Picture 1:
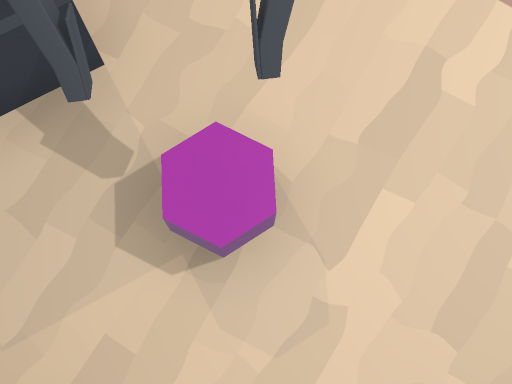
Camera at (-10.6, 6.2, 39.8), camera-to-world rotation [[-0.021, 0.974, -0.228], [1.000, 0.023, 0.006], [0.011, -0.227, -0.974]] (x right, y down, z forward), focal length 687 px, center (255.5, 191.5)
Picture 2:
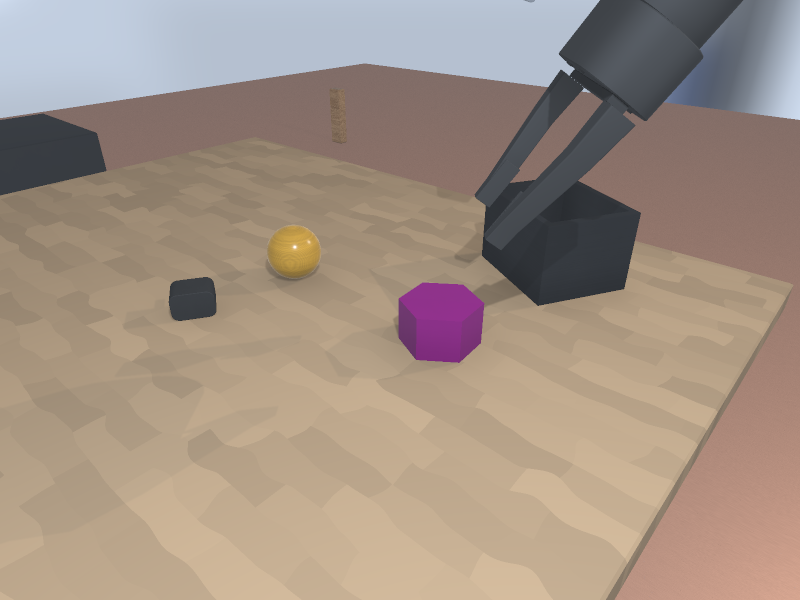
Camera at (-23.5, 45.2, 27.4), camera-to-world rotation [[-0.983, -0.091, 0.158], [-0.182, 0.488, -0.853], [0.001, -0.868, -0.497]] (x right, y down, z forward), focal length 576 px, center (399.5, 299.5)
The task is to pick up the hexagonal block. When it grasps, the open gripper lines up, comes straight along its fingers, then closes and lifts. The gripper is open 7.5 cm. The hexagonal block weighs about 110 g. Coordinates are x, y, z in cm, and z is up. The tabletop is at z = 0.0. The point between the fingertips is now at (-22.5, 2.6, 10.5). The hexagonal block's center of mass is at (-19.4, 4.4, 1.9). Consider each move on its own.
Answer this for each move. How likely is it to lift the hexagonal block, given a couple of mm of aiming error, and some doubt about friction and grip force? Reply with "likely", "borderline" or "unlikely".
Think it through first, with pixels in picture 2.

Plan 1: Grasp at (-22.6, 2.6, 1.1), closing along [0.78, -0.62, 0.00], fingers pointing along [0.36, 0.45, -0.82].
Open fingertips: (449, 305) and (514, 340)
Their height above the table: 1.1 cm
Way in: clear.
The fingers overlap it by 1.0 cm from their tips.
They only catch its edge, so the first finger pushes it aside.
Answer: unlikely

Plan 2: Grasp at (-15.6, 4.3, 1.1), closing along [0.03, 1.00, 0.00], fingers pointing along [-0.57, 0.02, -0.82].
Open fingertips: (386, 349) and (405, 303)
Their height above the table: 1.1 cm
Way in: clear.
The fingers overlap it by 0.6 cm from their tips.
They only catch its edge, so the first finger pushes it aside.
Answer: unlikely

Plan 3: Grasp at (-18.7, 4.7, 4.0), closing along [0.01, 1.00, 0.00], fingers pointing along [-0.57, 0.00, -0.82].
Open fingertips: (426, 325) and (438, 279)
Their height above the table: 4.0 cm
Way in: clear.
The fingers overlap it by 0.4 cm from their tips.
Width at the pads: 6.1 cm
Once gripped, the pads press on it about 5° from head-on.
Weight: about 110 g
Center of mass: (440, 321)
The pads can hold that.
Answer: likely
